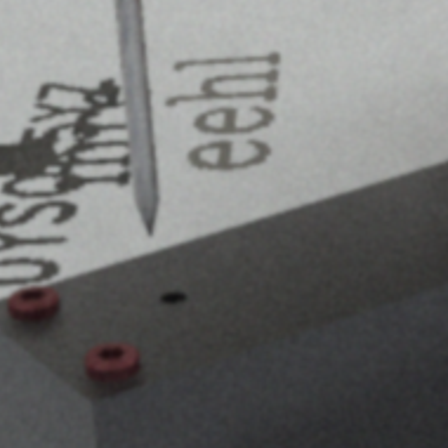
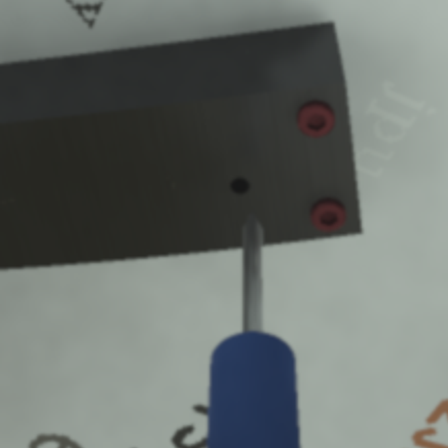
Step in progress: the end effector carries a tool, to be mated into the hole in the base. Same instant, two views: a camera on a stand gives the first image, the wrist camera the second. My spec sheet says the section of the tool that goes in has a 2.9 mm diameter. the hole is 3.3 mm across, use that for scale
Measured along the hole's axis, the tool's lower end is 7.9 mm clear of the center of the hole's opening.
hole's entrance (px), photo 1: (173,297)
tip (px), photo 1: (150,236)
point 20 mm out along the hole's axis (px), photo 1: (158,130)
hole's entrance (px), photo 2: (240,185)
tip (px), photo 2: (252,213)
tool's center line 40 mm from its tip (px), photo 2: (253,388)
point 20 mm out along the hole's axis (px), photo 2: (238,257)
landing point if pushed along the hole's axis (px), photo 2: (252,186)
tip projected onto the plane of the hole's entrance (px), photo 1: (156,301)
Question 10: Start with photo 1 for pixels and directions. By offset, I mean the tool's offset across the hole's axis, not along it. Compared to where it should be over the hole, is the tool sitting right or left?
left
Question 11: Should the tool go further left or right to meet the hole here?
right
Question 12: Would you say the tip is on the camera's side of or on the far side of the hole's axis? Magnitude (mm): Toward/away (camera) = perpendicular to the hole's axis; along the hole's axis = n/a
camera's side, 0.5 mm
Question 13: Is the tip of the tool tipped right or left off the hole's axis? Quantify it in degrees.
0.0 degrees
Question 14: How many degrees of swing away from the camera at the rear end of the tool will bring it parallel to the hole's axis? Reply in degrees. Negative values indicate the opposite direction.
0.0
